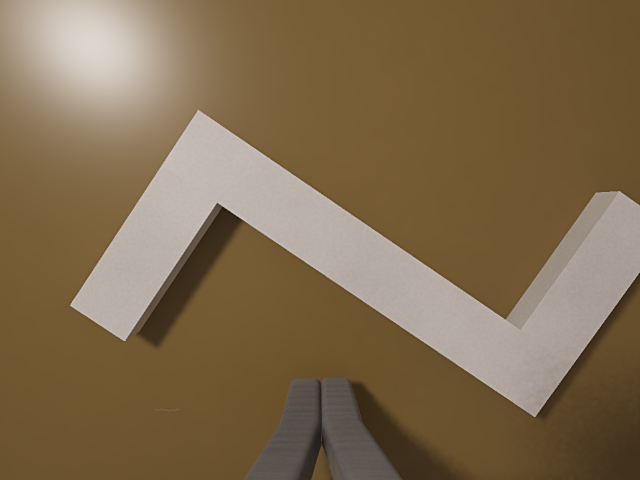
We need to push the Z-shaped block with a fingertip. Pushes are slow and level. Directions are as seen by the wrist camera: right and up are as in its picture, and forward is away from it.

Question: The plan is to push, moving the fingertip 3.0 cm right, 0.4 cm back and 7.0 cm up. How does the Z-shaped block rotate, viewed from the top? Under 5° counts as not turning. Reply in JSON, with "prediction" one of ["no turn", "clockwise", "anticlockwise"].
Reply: {"prediction": "anticlockwise"}
